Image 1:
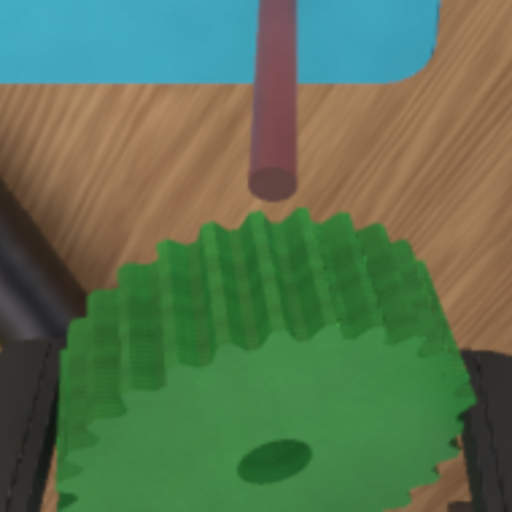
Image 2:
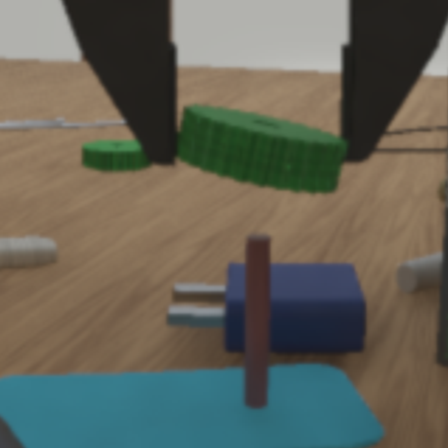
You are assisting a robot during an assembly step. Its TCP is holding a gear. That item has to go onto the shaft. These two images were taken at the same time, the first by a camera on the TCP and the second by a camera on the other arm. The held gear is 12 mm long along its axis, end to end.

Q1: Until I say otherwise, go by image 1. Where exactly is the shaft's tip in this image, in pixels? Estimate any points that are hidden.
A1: (272, 184)

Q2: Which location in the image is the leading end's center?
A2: (254, 339)

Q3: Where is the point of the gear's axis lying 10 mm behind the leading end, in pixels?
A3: (271, 442)

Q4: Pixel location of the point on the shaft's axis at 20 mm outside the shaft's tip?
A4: (268, 351)

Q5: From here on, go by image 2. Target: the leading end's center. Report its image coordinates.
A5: (255, 171)

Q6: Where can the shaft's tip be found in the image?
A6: (258, 236)

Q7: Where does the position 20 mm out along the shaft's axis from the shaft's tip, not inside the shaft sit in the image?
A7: (259, 155)

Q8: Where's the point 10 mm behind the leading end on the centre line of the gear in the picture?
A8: (264, 130)

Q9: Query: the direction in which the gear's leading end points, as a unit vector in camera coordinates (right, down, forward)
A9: [-0.21, 0.98, 0.04]

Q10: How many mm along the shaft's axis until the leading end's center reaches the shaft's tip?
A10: 16.8 mm

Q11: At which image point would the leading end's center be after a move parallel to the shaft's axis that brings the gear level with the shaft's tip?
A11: (254, 240)

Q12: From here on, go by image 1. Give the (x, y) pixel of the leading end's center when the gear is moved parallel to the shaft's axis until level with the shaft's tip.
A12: (259, 203)

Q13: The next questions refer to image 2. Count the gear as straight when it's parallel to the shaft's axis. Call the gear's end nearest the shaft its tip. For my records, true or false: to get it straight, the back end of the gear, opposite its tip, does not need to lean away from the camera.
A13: True

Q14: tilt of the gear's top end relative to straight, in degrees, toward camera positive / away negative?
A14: -2°

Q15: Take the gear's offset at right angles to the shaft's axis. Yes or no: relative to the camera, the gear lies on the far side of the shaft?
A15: No

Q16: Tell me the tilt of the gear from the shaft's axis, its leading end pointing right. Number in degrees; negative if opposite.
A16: -12

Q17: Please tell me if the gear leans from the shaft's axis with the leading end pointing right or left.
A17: Left

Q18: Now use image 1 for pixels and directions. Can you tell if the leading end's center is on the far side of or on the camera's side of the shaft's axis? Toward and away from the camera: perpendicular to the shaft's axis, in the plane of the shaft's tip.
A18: Far side
